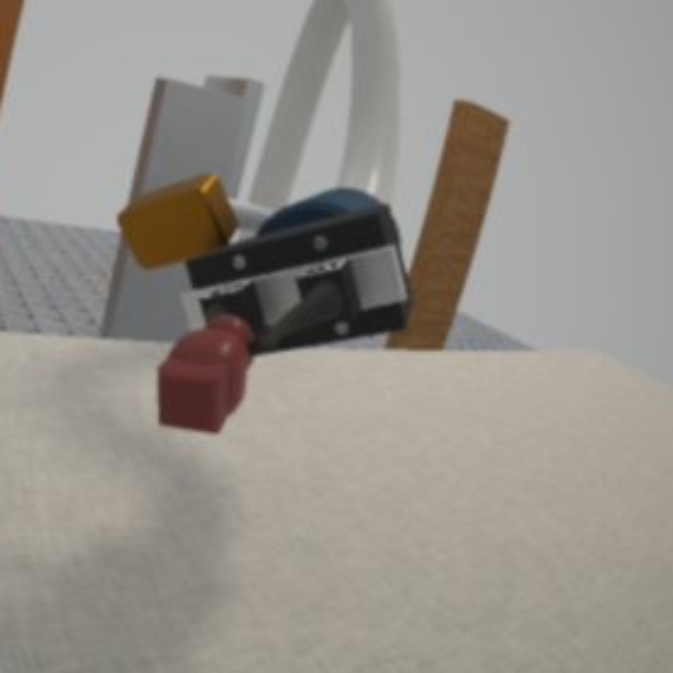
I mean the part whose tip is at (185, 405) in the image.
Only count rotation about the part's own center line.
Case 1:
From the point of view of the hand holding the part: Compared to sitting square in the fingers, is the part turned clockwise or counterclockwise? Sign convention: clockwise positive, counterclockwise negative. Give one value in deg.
-18

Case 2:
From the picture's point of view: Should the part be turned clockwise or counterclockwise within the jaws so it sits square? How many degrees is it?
18° counterclockwise
